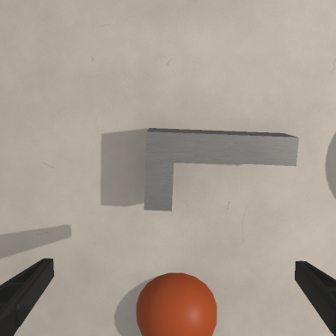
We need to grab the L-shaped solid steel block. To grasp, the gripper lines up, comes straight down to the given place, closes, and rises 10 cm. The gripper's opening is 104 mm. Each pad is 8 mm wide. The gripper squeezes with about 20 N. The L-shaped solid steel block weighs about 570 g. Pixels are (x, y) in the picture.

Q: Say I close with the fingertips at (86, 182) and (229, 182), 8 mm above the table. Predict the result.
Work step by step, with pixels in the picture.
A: Way in: clear.
The fingers overlap it by 22 mm from their tips.
Width at the pads: 18 mm
Once gripped, the pads press on it head-on.
Weight: about 570 g
Center of mass: (202, 154), 37 mm horizontally from the middle of where it's gripped
The pads can hold that.
Answer: It's held firmly, and lifts cleanly.
